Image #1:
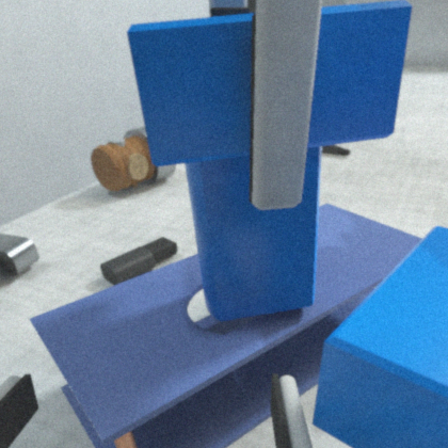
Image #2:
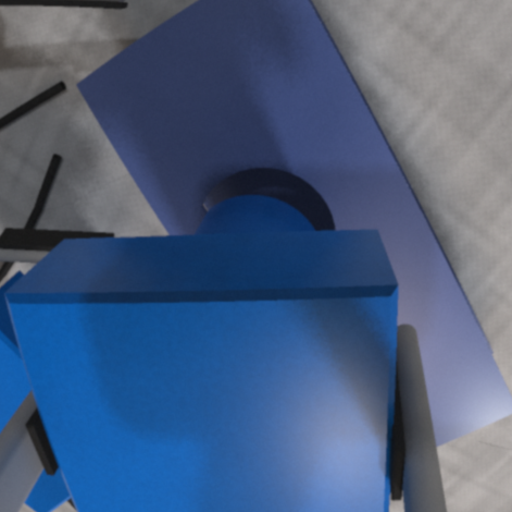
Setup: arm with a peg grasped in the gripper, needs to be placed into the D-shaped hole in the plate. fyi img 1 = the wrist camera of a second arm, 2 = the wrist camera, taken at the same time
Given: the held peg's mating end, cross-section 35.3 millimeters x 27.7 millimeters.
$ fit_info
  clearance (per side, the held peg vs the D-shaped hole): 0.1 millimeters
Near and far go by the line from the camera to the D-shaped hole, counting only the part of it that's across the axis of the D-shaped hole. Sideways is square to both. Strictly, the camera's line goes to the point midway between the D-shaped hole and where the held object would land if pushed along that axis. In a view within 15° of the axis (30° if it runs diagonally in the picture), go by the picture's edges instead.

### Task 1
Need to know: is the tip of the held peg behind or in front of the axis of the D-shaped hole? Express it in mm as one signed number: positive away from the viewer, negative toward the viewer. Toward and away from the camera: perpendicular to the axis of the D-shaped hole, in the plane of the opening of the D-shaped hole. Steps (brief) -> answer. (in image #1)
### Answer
Image #1: tip at (259, 299), D-shaped hole at (240, 301)
Image #2: tip at (254, 261), D-shaped hole at (265, 236)
Let g be the gap along the axis, d the offset away from image #1's camera, and s the offset to the right in image #1
s ≈ 6.4 mm
In image #1 it looks 0.7 mm out along the axis: 0.81 g + 0.58 d - 0.02 s = 0.7
In image #2 it looks -0.5 mm across the axis (right is positive): 0.99 d + 0.17 s = -0.5
Solving: g = 2.2 mm, d = -1.6 mm
=> -1.6

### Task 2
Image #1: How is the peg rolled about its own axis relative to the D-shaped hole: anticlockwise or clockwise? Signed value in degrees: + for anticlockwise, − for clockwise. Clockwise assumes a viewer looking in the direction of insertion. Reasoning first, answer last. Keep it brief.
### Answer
Across its tip, its midline runs from (209, 307) to (307, 291)
Matched to the D-shaped hole, that would run from (218, 319) to (295, 280)
So it's rolled about 28° clockwise
=> -28

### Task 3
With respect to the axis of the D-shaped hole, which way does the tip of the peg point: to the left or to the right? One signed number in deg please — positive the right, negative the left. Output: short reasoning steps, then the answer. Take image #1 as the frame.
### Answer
Tip at (259, 299)
50 mm back along its center line: (251, 131)
If it were straight, that would be at (260, 132)
The difference has a component of 9.7 px to the left
At about 4.03 px/mm, that's 9.7 / 4.03 = 2.4 mm
Its tail end leans asin(2.4 / 50) = 3° that way, so its tip points to the right
=> 3

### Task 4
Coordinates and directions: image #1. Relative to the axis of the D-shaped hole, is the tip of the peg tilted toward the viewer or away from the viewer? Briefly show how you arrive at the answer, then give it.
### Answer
Tip at (259, 299)
50 mm back along its center line: (251, 131)
If it were straight, that would be at (260, 132)
The difference has a component of 2.3 px away from the viewer
At about 0.98 px/mm, that's 2.3 / 0.98 = 2.3 mm
Its tail end leans asin(2.3 / 50) = 3° that way, so its tip points toward the viewer
=> toward
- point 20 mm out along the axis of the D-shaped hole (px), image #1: (238, 247)
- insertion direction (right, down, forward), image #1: [0.03, 0.78, 0.62]
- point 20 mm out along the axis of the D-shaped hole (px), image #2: (253, 270)
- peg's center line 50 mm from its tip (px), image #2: (229, 371)
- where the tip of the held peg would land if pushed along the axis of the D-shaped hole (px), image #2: (255, 258)
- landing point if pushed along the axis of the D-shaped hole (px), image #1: (259, 304)
